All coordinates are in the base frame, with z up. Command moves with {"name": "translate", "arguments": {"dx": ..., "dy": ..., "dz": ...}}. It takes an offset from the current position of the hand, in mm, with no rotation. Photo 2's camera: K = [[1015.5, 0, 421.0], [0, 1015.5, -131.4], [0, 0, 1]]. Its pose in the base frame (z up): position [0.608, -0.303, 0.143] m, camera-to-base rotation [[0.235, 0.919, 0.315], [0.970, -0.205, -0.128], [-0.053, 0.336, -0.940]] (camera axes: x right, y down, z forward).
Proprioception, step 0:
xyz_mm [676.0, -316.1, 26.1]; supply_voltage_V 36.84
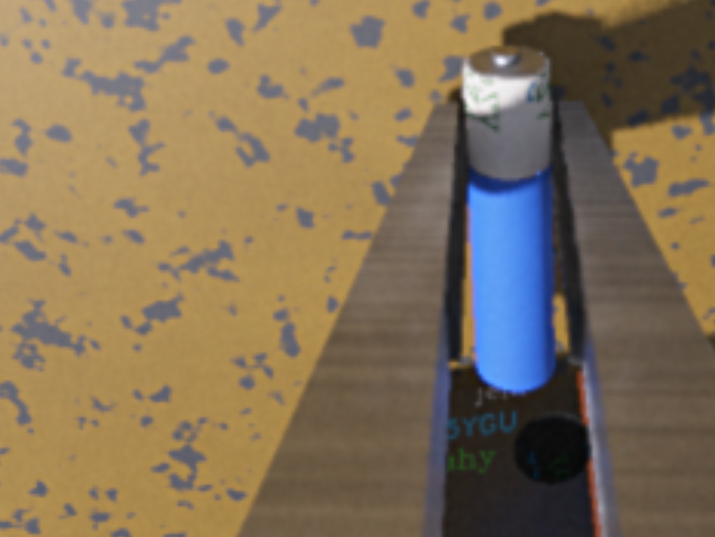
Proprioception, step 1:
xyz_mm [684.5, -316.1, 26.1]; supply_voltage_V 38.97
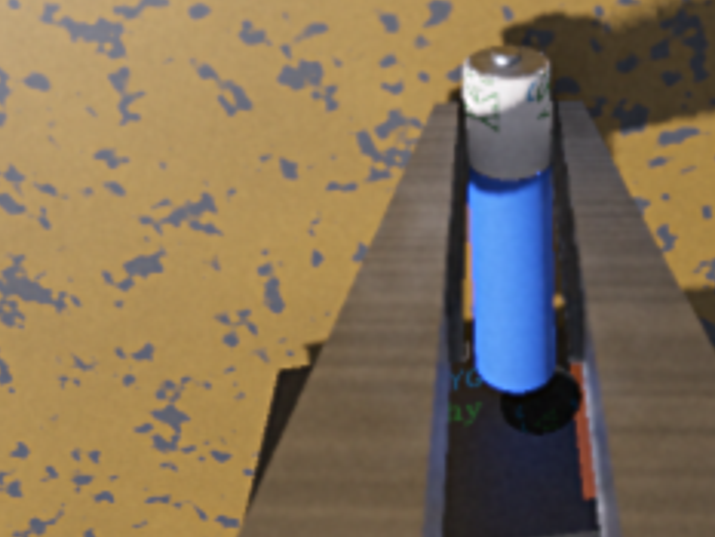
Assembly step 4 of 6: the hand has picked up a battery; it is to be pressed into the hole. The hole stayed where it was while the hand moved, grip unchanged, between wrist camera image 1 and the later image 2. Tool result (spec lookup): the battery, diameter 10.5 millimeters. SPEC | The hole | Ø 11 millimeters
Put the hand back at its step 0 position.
{"name": "translate", "arguments": {"dx": -8.5, "dy": 0.0, "dz": 0.0}}
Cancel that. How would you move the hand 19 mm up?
{"name": "translate", "arguments": {"dx": 0.0, "dy": 0.0, "dz": 19.0}}
